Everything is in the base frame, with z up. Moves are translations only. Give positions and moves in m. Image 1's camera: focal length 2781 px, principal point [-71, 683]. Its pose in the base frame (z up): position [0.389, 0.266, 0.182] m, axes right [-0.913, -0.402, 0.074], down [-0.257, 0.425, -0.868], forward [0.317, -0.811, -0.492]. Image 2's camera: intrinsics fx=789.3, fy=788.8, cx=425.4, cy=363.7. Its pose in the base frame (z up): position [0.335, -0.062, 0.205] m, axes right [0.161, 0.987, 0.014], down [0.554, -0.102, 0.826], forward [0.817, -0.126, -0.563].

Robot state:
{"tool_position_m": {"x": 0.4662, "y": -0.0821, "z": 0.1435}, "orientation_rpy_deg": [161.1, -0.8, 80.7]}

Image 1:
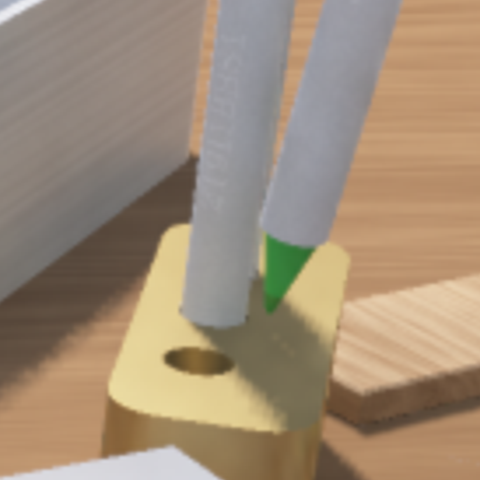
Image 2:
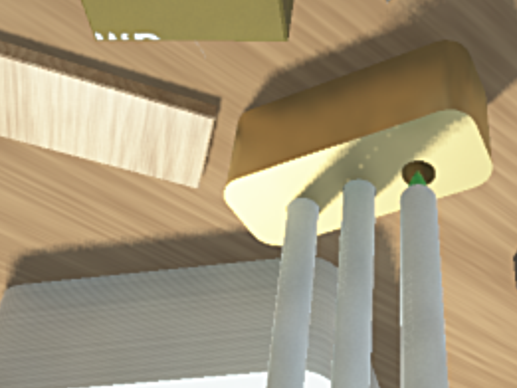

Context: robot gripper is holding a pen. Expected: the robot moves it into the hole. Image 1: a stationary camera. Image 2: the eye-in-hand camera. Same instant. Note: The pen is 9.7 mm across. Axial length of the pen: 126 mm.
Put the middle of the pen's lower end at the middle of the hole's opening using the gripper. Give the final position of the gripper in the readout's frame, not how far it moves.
{"x": 0.4756, "y": -0.0832, "z": 0.1336}

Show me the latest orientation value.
[161.1, -0.8, 80.7]

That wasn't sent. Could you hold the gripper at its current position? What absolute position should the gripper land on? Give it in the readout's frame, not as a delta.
{"x": 0.4662, "y": -0.0821, "z": 0.1435}
